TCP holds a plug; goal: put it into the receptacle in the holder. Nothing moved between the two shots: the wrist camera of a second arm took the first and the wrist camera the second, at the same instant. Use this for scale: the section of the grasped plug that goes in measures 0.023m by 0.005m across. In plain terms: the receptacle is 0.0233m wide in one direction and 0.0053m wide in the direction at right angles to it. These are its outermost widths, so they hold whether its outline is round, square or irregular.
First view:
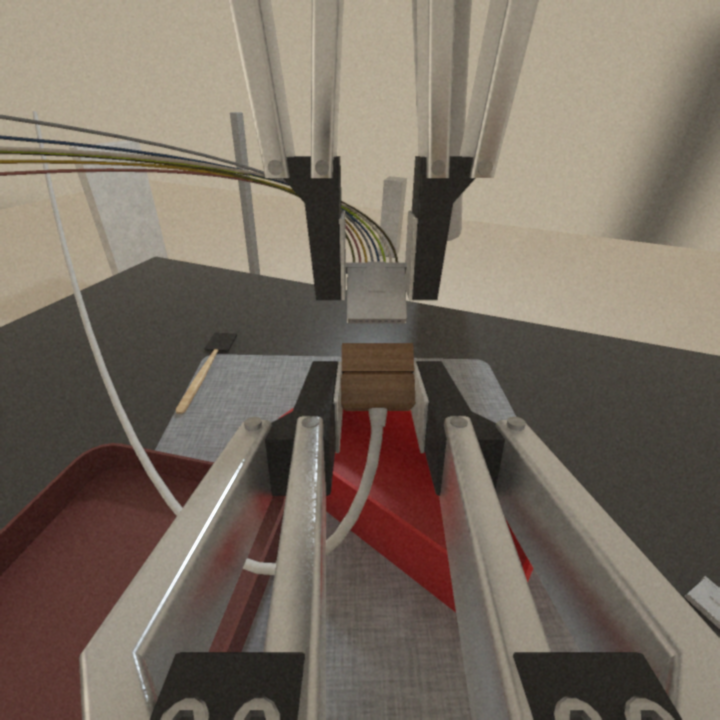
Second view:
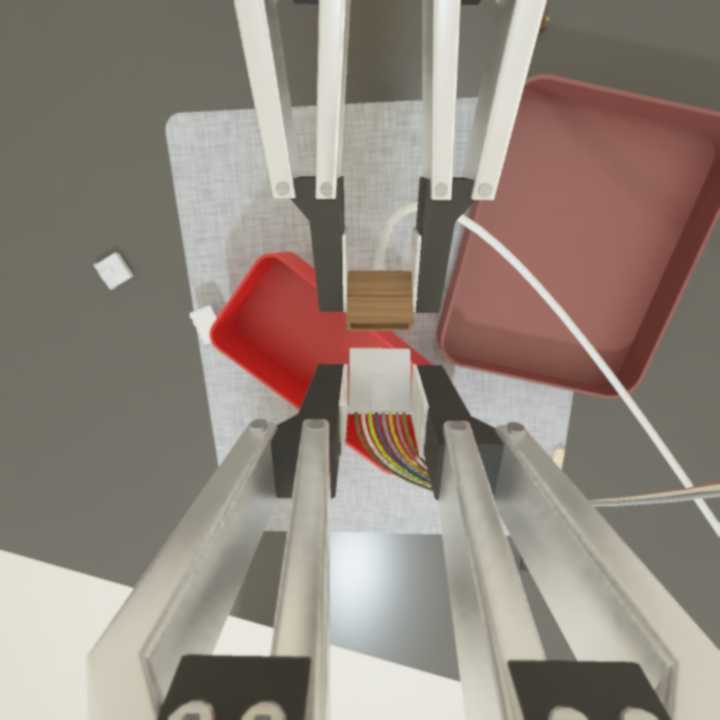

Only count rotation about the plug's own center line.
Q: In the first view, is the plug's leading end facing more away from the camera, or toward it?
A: Toward
